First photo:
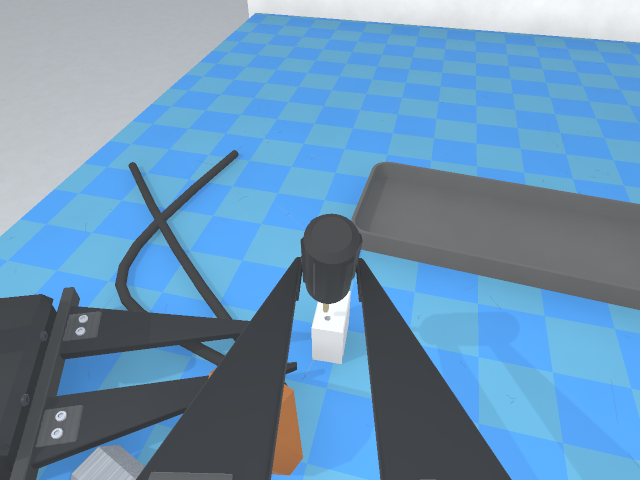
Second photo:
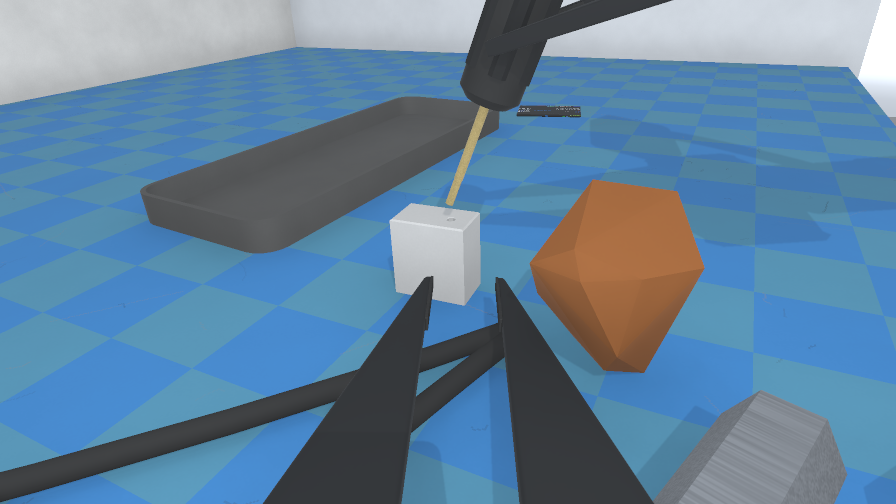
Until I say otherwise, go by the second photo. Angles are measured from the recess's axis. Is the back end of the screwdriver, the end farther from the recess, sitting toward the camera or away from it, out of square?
Toward the camera

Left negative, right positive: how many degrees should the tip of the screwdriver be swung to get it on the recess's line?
20.1°

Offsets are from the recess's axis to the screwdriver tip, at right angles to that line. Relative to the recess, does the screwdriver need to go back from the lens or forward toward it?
Back from the lens, 1.0 mm.
